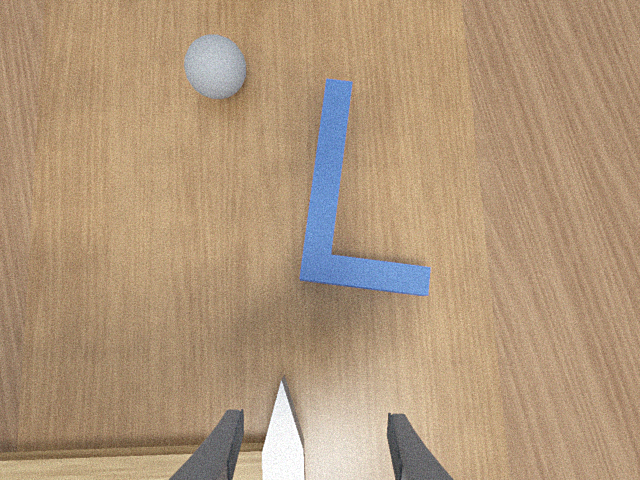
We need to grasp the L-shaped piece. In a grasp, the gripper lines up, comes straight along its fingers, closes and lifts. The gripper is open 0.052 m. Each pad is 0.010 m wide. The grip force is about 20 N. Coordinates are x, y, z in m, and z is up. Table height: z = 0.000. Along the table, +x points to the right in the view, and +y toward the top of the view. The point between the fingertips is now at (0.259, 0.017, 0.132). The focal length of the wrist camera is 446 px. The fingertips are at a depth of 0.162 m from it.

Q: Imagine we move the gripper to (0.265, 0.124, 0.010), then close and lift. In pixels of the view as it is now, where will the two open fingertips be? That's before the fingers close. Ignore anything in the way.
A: (287, 208) and (364, 209)

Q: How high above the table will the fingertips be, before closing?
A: 0.010 m

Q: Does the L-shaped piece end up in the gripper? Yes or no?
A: Yes
